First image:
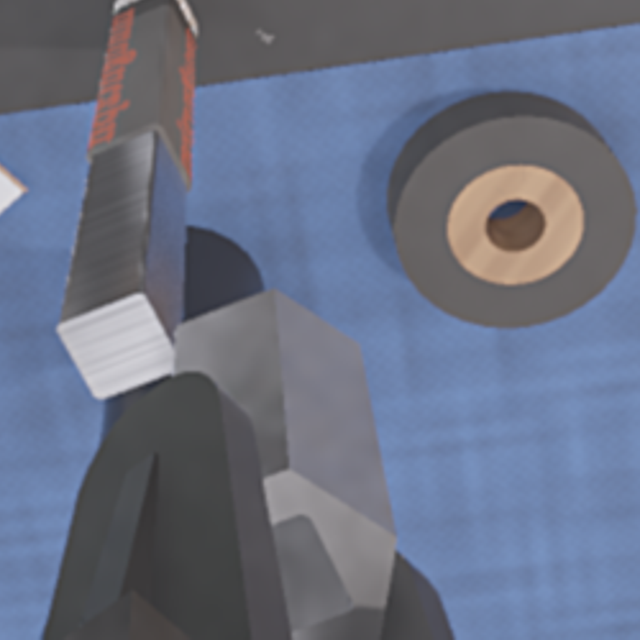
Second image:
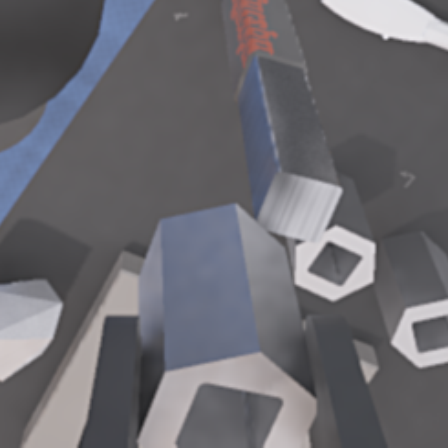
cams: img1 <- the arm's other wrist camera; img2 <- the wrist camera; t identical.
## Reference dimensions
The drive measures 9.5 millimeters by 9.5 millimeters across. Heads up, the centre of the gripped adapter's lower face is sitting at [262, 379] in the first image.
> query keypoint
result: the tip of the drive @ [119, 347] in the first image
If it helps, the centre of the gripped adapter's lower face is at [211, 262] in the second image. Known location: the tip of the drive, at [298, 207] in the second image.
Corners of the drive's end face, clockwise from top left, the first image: [54, 326], [142, 292], [183, 367], [97, 400]
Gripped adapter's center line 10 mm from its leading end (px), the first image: [266, 452]
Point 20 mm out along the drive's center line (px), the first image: [100, 512]
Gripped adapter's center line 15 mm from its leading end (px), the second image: [221, 354]
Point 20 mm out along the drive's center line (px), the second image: [324, 325]
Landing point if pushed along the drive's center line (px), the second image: [211, 259]
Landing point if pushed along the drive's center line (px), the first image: [261, 375]
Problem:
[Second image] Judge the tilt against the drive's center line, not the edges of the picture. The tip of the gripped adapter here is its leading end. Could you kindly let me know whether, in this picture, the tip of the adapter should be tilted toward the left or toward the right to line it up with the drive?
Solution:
The tip should be tilted toward the right.
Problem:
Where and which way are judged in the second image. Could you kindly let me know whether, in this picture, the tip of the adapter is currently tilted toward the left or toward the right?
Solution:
The tip is tilted toward the left.
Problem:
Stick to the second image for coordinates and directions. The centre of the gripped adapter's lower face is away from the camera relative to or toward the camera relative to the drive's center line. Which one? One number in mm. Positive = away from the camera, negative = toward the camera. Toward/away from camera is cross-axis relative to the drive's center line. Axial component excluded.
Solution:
7
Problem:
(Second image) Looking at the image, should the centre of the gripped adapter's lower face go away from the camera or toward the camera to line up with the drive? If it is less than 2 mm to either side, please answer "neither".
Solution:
Toward
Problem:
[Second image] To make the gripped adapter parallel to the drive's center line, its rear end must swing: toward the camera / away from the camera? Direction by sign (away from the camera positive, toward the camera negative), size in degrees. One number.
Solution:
-2
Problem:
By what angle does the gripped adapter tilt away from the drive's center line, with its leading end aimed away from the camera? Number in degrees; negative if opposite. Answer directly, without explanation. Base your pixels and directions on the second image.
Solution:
-2
